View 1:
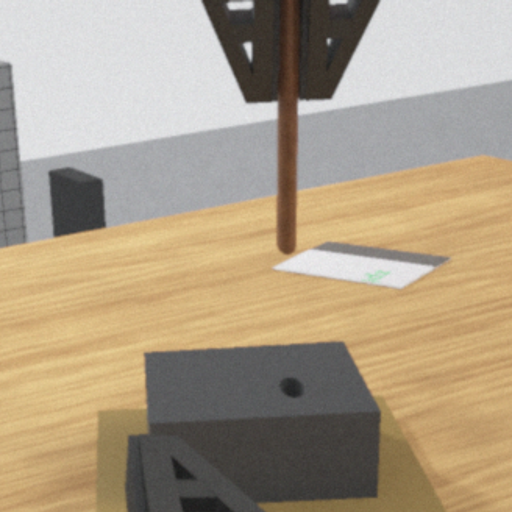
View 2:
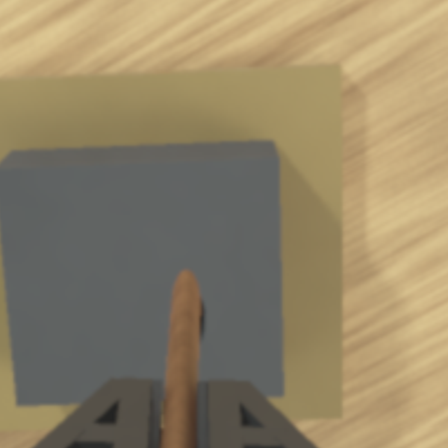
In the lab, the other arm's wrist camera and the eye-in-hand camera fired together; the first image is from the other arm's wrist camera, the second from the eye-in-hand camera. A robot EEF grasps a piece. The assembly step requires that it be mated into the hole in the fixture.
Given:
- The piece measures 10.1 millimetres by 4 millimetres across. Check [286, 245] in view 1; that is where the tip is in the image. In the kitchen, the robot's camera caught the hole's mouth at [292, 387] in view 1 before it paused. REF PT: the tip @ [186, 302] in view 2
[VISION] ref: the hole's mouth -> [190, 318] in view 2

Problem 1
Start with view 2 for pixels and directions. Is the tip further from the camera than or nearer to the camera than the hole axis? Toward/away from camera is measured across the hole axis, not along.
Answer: Nearer
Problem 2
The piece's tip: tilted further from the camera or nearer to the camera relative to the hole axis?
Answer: Nearer
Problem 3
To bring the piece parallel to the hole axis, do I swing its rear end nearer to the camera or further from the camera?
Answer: Nearer
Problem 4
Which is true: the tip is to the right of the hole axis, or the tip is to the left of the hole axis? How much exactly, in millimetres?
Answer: Left, 0.8 mm
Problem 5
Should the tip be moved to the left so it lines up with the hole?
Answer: No
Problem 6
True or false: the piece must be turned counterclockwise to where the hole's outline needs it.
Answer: True
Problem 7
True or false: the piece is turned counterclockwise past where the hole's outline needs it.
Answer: False
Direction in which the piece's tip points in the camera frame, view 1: [0.09, 0.85, 0.52]
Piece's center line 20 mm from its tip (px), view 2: [182, 364]
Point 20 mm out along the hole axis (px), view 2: [188, 356]
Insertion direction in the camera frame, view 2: [0.00, -0.33, 0.95]
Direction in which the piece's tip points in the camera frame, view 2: [0.01, -0.44, 0.90]
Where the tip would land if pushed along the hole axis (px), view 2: [188, 255]
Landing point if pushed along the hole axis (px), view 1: [286, 368]
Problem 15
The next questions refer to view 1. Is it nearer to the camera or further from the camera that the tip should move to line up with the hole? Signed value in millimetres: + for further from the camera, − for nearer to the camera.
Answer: -10.5
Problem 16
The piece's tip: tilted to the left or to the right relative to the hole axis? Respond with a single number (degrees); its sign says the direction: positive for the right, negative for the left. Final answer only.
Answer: 0
